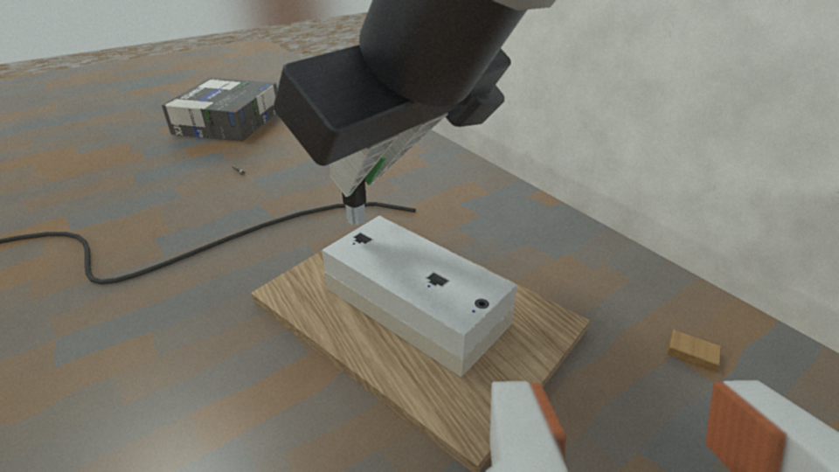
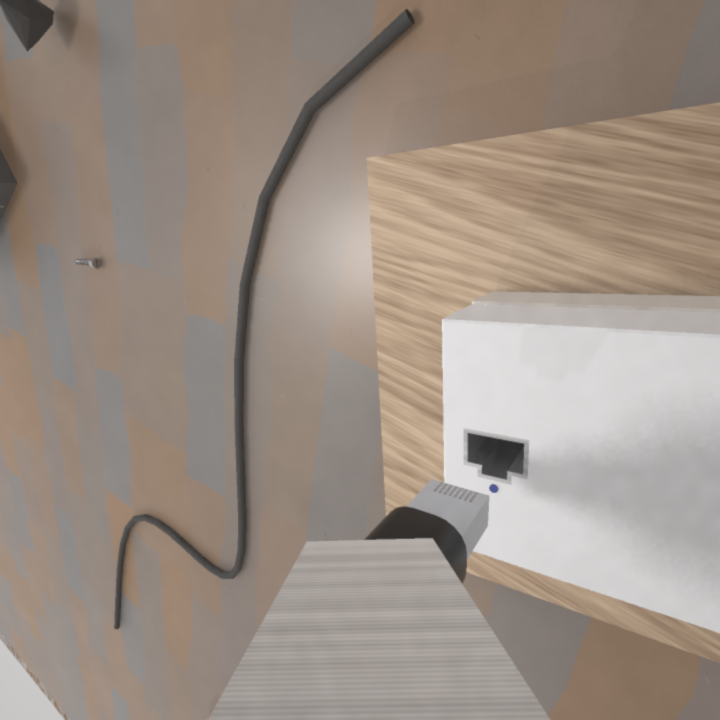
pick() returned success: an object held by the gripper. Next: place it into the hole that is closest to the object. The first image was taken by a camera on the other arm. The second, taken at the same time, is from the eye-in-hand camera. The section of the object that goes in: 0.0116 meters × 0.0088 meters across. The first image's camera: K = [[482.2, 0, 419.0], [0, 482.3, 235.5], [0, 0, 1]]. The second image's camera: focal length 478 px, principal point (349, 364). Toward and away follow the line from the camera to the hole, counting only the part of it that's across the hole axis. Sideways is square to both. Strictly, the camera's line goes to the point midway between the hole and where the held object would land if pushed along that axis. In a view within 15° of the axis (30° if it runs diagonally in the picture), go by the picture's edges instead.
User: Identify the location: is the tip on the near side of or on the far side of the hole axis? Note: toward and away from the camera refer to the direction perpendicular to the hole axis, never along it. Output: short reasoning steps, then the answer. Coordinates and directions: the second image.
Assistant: The second image: tip at (459, 501), hole at (494, 453)
The first image: tip at (356, 220), hole at (362, 238)
Let g be the gap along the axis, d the offset away from the second image's camera, and s the offset to the right in the second image
s ≈ 0.2 mm
In the second image it looks 11.5 mm out along the axis: 0.53 g + 0.85 d = 11.5
In the first image it looks 12.6 mm out along the axis: 0.81 g - 0.12 d - 0.58 s = 12.6
Solving: g = 16.2 mm, d = 3.4 mm
Final answer: far side
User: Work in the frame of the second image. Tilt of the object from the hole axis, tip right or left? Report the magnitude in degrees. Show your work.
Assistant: Tip at (459, 501)
10 mm back along its center line: (438, 529)
If it were straight, that would be at (438, 529)
The difference has a component of 0.0 px right
At about 6.01 px/mm, that's 0.0 / 6.01 = 0.0 mm
Its tail end leans asin(0.0 / 10) = 0° that way
Final answer: 0°
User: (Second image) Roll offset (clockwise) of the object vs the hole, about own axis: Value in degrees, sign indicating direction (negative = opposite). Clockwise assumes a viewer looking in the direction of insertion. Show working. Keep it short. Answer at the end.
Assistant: Across its tip, its midline runs from (431, 492) to (489, 510)
Matched to the hole, that would run from (431, 493) to (489, 509)
So it's rolled about 2° clockwise
Final answer: 2
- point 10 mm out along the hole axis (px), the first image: (361, 226)
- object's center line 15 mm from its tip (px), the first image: (354, 201)
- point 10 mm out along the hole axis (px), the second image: (478, 474)
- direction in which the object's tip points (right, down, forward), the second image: [0.56, -0.27, 0.78]
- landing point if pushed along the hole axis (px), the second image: (487, 464)
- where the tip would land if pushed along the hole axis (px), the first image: (358, 239)
